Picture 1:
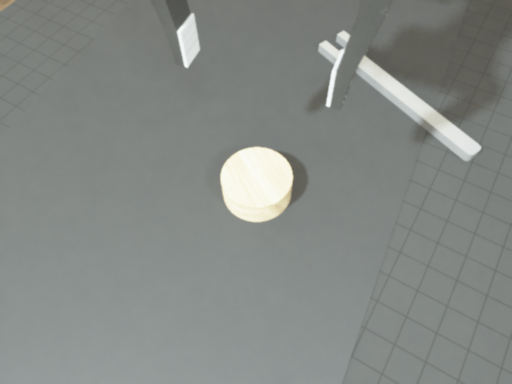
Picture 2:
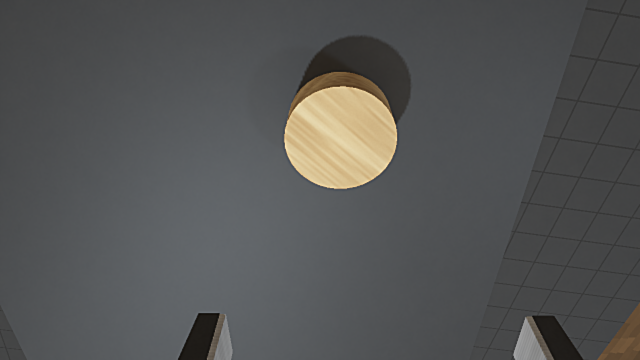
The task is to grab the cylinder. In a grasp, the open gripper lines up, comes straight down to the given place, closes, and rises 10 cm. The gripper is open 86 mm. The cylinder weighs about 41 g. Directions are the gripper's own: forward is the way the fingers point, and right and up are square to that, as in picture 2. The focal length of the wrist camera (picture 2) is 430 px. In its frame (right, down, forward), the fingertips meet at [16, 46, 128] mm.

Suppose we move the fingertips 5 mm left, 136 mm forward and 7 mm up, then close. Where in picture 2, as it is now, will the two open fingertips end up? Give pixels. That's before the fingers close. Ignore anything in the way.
[268, 126] and [421, 126]

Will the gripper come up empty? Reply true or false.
false
